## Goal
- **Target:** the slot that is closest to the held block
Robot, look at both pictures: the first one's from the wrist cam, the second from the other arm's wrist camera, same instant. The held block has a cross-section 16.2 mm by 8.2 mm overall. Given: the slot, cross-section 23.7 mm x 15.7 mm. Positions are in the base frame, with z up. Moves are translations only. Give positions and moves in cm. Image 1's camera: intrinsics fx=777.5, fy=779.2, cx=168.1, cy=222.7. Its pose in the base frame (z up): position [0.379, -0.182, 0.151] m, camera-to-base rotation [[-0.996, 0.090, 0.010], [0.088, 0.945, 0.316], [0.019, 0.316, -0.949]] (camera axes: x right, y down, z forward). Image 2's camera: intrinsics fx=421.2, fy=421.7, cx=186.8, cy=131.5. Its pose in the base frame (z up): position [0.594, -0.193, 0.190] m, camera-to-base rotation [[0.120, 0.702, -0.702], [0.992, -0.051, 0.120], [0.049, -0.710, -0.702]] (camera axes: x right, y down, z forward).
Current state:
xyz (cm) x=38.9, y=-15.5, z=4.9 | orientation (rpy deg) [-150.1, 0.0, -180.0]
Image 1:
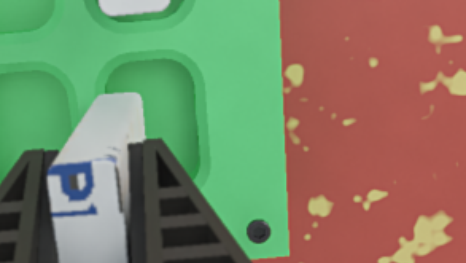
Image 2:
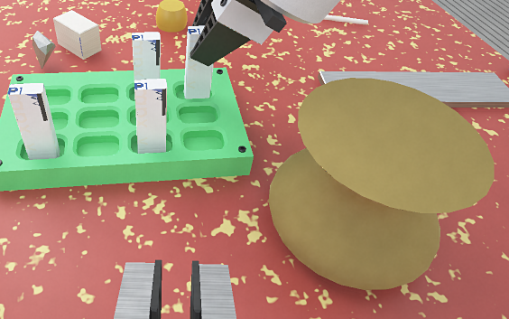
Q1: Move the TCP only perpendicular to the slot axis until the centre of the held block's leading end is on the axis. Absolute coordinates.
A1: x=38.3, y=-15.6, z=4.9
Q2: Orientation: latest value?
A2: [-150.1, 0.0, -180.0]
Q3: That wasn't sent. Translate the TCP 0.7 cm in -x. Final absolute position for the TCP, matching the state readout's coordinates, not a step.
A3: x=38.2, y=-15.5, z=4.9
